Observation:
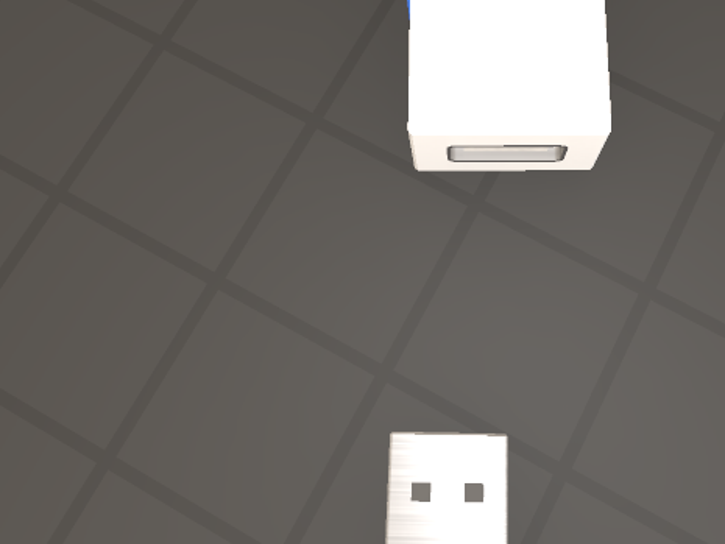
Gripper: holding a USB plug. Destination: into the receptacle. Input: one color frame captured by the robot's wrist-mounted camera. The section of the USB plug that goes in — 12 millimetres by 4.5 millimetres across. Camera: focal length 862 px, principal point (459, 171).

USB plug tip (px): (448, 433)
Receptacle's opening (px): (506, 153)
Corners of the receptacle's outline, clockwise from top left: (450, 146), (564, 146), (559, 160), (451, 160)
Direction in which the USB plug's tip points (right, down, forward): [0.02, -0.95, 0.31]
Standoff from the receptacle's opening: 30 mm
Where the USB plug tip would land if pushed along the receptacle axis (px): (449, 154)
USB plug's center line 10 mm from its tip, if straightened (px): (448, 536)

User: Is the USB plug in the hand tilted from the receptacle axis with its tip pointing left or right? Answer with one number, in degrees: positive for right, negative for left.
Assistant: +1

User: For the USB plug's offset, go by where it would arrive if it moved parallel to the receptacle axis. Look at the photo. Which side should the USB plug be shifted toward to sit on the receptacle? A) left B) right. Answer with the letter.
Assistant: B

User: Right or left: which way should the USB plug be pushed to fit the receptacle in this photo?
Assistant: It should be pushed to the right.

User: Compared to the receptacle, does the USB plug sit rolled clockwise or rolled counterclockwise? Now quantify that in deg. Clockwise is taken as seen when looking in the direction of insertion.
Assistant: Clockwise, 1 degree
